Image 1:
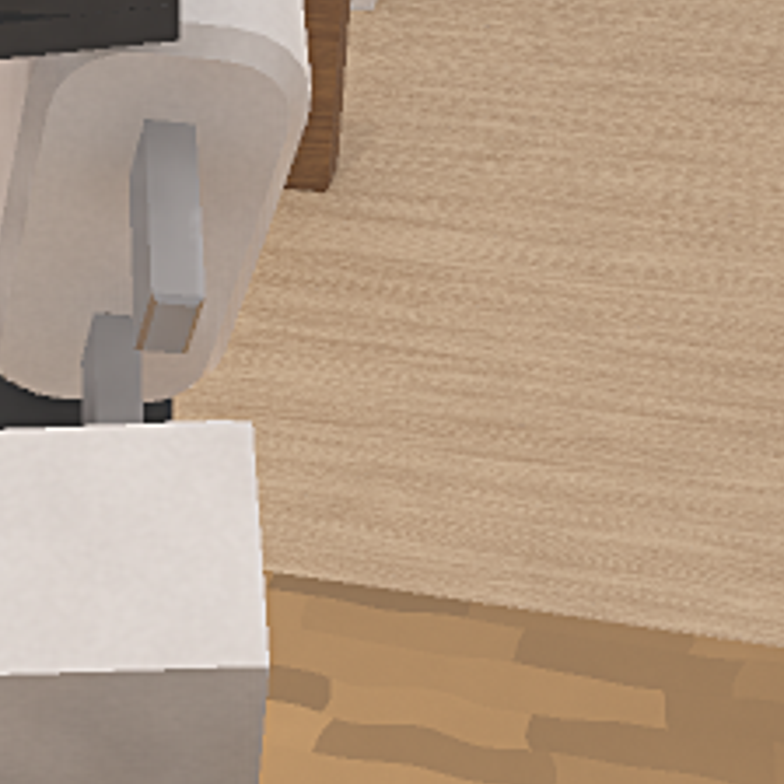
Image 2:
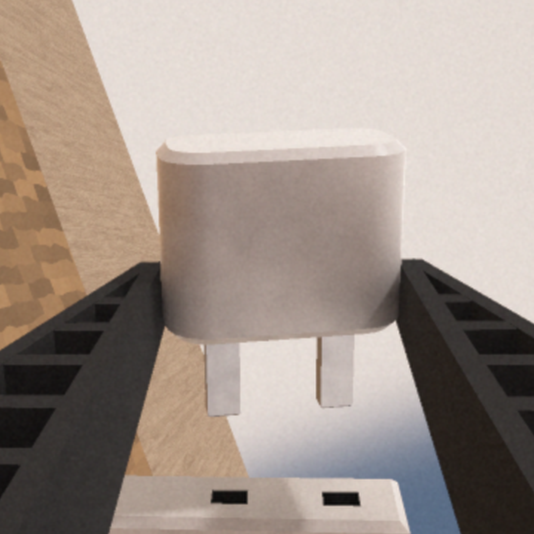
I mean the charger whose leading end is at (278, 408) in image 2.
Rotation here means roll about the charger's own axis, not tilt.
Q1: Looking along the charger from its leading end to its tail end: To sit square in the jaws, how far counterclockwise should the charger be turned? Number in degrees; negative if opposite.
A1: 11.6
